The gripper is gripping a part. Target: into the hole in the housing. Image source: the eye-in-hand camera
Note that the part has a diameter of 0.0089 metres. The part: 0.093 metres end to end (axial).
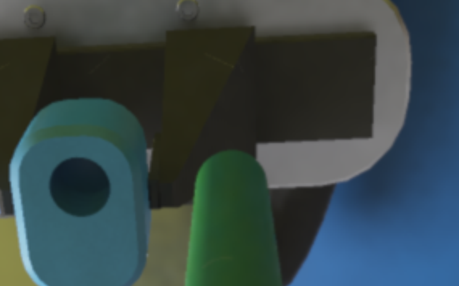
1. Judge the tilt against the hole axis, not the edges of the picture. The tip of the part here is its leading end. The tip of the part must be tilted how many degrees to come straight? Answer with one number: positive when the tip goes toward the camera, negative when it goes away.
+3°
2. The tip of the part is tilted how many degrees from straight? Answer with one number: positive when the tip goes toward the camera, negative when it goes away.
-3°
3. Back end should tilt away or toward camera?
away
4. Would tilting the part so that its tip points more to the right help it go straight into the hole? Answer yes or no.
no
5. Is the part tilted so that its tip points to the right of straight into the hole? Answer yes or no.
yes
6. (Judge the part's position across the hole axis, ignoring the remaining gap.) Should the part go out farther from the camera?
Yes
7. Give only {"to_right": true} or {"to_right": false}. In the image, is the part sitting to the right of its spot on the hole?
{"to_right": true}
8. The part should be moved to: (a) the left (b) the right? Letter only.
a
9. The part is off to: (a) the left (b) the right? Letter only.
b
